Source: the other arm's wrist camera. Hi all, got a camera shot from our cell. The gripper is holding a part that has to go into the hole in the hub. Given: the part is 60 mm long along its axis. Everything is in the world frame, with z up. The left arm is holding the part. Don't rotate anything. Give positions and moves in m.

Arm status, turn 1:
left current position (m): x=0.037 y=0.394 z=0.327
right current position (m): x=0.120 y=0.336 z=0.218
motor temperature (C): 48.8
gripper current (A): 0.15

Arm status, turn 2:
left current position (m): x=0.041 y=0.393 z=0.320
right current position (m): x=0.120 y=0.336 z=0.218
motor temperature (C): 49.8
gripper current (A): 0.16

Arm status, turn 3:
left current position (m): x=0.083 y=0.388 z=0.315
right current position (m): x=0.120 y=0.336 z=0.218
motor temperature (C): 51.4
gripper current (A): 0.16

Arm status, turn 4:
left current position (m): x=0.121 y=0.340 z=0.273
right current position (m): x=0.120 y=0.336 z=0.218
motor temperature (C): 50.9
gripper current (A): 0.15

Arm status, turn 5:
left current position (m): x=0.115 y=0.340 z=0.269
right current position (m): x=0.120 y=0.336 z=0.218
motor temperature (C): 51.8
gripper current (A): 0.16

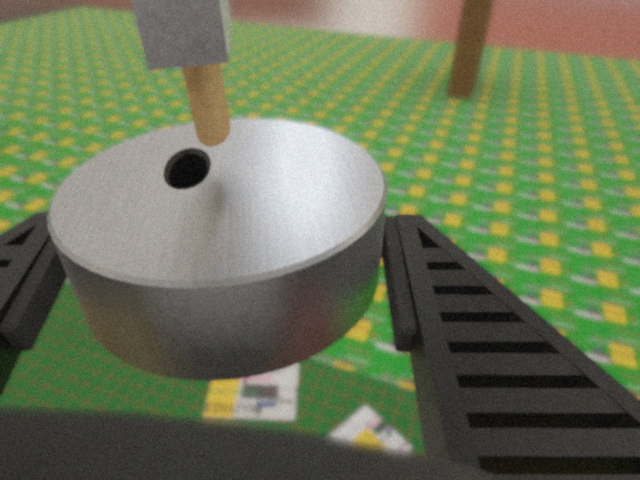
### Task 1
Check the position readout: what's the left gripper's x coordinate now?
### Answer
0.115
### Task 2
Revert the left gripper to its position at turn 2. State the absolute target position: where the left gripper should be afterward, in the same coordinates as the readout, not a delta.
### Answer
x=0.041 y=0.393 z=0.320
